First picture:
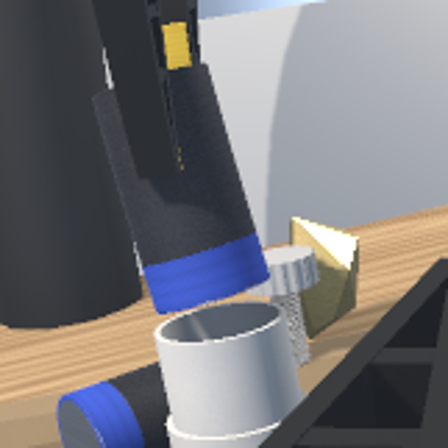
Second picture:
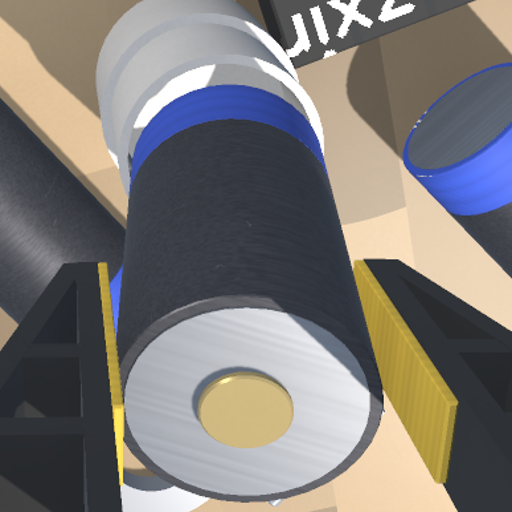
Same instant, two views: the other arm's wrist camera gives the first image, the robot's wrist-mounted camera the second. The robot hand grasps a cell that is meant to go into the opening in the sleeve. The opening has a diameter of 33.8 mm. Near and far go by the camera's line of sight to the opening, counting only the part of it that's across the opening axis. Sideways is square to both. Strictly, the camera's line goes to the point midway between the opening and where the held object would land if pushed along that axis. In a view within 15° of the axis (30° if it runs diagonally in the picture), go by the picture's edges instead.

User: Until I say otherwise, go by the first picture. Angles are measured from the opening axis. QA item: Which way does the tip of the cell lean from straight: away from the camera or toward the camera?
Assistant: The tip leans 8° toward the camera.
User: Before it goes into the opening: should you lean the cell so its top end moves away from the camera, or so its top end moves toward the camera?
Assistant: toward
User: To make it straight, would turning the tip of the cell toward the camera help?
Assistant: No
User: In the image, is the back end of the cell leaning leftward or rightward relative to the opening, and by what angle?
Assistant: Leftward, 7°
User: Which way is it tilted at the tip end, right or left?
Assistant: right
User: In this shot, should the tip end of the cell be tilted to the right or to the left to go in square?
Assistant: It should be tilted to the left.
